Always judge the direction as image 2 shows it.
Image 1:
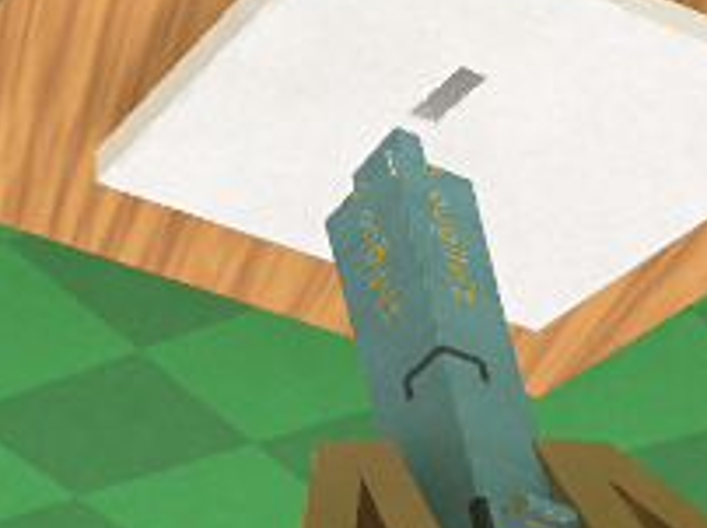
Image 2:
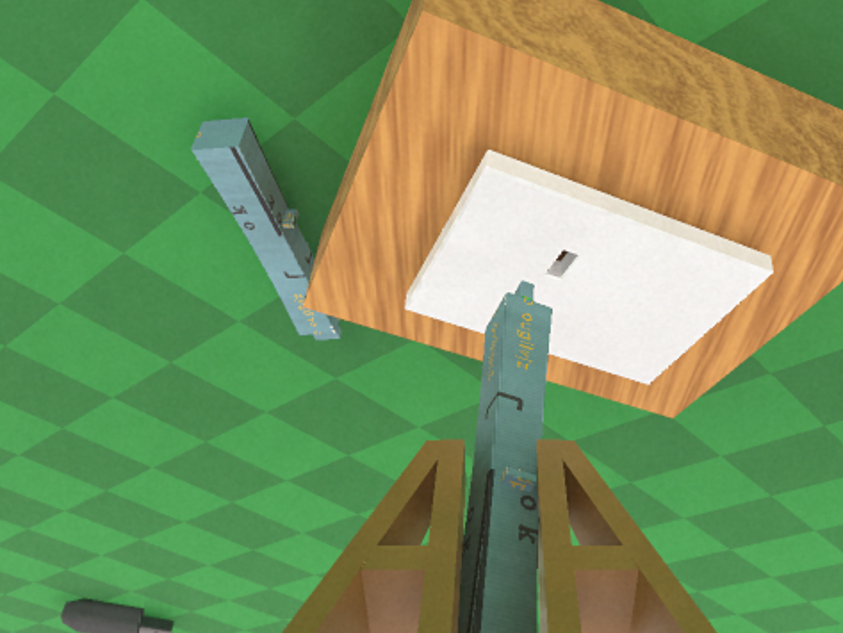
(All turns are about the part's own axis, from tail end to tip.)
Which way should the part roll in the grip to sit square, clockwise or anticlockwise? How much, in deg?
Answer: anticlockwise, 22°
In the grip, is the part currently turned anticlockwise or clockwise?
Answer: clockwise
